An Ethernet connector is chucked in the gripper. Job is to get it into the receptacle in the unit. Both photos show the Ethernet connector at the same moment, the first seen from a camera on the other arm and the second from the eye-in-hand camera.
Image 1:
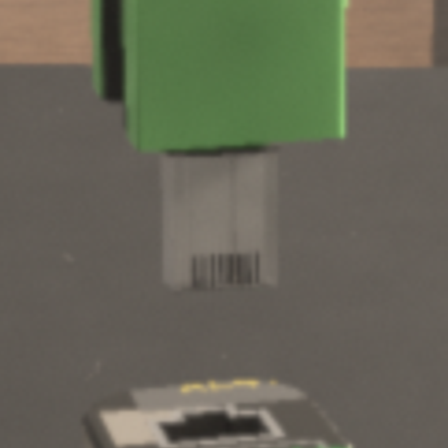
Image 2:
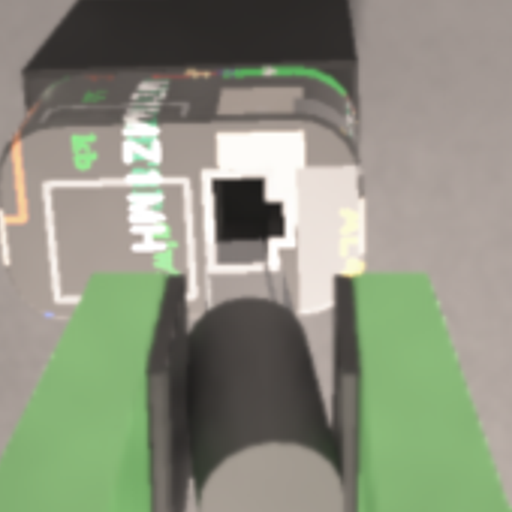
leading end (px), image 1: (220, 285)
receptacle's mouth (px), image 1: (214, 428)
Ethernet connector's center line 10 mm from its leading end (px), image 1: (219, 195)
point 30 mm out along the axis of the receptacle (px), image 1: (209, 169)
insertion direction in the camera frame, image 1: [0.05, 0.96, 0.28]
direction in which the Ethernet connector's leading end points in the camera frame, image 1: [0.03, 0.99, 0.15]
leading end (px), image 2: (234, 287)
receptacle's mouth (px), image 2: (240, 221)
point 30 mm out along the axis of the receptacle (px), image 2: (227, 335)
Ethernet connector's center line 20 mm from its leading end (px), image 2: (250, 381)
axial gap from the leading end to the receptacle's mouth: 16.7 mm
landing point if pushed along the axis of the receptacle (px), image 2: (241, 228)
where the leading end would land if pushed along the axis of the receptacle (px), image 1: (223, 428)
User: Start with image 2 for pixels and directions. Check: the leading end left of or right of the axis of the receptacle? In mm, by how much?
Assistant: 0.2 mm right
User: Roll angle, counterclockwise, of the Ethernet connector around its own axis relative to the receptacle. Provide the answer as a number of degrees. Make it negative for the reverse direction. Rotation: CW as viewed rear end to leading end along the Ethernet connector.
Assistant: -1.9
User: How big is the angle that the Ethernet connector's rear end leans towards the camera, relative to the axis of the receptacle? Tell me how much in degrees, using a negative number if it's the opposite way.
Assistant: -0.8
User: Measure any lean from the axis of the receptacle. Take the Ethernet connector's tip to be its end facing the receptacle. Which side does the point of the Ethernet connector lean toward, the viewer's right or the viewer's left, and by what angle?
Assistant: The viewer's left, 7.6°
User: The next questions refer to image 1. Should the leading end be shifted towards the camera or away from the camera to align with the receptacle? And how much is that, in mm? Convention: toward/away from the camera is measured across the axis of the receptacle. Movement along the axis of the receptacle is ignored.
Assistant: 0.2 mm towards
